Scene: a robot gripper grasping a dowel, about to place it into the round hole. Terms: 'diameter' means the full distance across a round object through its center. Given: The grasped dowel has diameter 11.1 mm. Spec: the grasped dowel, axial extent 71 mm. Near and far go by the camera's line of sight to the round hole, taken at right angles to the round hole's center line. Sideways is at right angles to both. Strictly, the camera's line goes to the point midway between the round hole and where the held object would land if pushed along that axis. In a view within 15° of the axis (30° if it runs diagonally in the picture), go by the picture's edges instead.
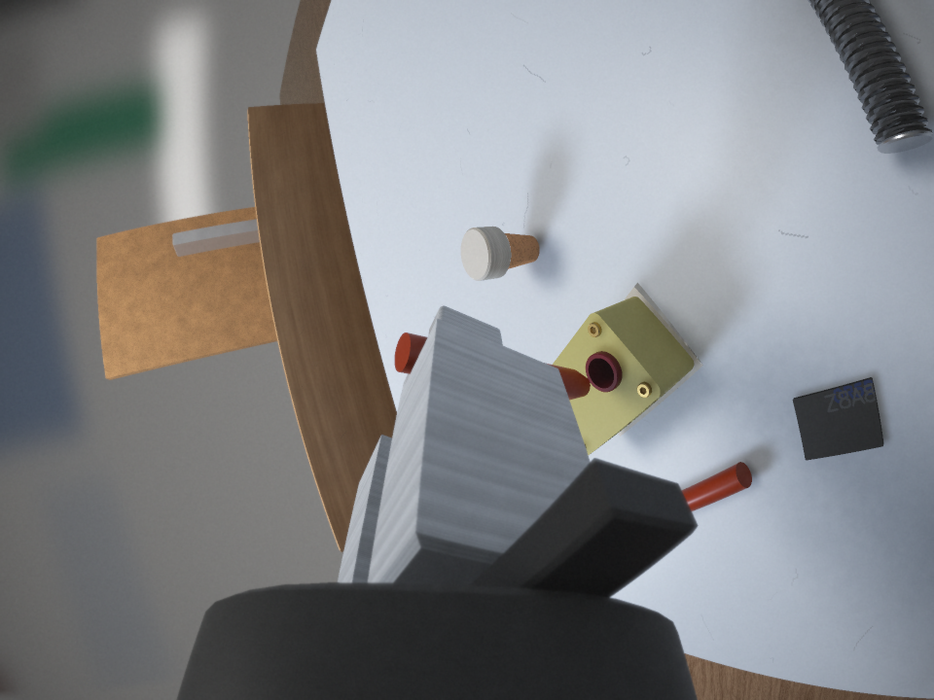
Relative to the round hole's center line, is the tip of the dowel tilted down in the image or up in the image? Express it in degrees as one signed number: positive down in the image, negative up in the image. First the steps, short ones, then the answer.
Tip at x=583, y=386
50 mm back along its center line: x=466, y=364
If it were straight, that would be at x=476, y=445
The difference has a component of 75.5 px up in the image
At about 3.37 px/mm, that's 75.5 / 3.37 = 22.4 mm
Its back end leans asin(22.4 / 50) = 27° that way, so its tip points down in the image
So: 27
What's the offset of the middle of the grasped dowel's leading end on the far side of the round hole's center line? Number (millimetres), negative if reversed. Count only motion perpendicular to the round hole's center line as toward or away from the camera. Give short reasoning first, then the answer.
Tip at x=583, y=386, round hole at x=600, y=373
Gap along the axis ≈ 10.7 mm
Pushed straight in, it lands at x=599, y=376
Its miss has a component of 2.6 px away from the camera
Scale that way ≈ 1.92 px/mm
Offset = 2.6 / 1.92 = 1.4 mm
So: 1.4
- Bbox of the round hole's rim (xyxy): [588, 358, 614, 388]
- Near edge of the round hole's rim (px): x=611, y=367
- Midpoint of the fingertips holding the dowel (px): x=450, y=356
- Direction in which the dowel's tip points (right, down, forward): [0.85, 0.19, 0.49]
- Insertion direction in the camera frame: [0.79, -0.29, 0.54]
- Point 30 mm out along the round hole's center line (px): x=548, y=403
